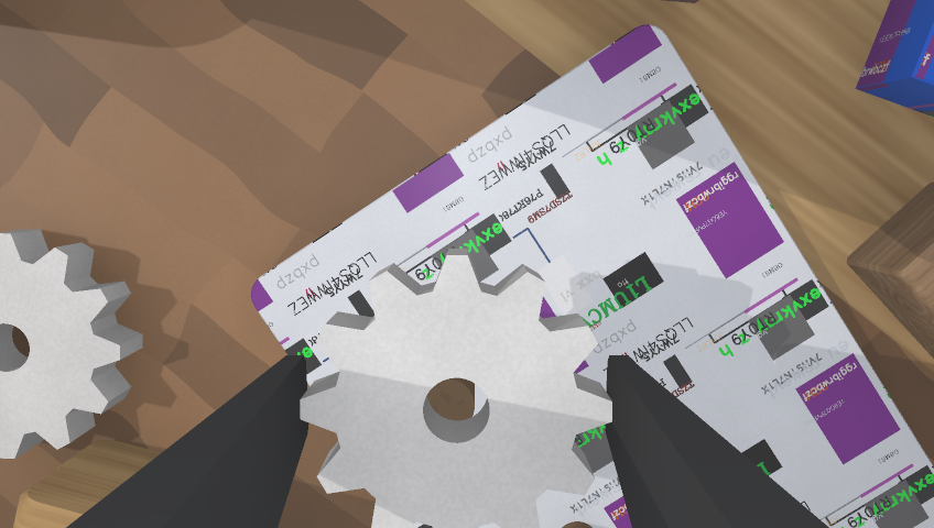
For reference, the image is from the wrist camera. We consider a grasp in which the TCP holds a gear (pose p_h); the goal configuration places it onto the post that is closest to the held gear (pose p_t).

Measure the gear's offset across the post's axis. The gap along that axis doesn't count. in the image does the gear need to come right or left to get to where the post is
left
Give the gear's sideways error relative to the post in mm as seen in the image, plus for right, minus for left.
+1.8 mm
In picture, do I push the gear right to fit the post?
No
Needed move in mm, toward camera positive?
-3.6 mm
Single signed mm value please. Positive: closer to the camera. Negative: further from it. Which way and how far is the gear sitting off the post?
3.6
